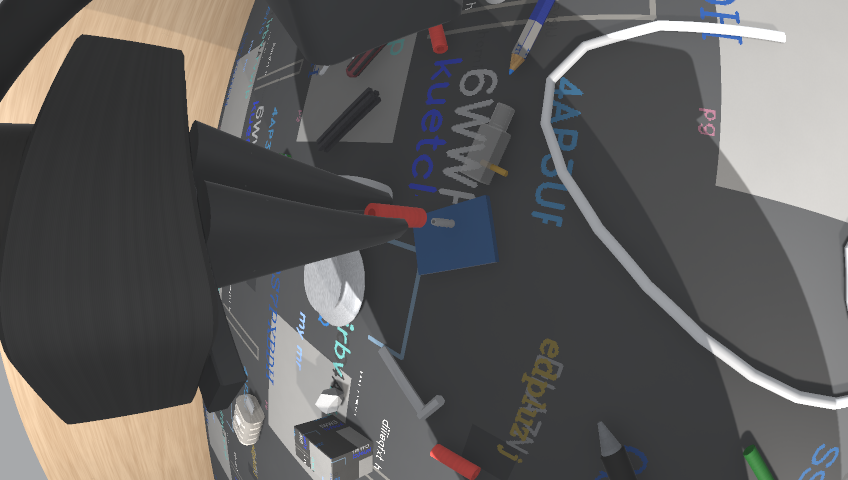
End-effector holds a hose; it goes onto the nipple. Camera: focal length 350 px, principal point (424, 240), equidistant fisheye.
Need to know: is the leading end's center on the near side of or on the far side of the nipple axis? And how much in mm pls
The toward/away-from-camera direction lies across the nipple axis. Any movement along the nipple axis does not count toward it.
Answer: Near side, 0.9 mm

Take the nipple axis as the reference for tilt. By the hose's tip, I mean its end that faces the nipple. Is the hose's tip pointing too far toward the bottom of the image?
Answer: No

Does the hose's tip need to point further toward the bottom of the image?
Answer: Yes
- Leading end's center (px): (419, 217)
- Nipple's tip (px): (433, 221)
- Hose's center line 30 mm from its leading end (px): (373, 214)
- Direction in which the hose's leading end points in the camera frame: [0.63, 0.00, 0.77]
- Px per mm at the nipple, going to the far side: 1.5
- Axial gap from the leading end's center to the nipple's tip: 11.9 mm
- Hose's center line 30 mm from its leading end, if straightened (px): (372, 211)
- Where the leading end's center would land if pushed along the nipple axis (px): (435, 219)
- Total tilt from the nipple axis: 2.5°
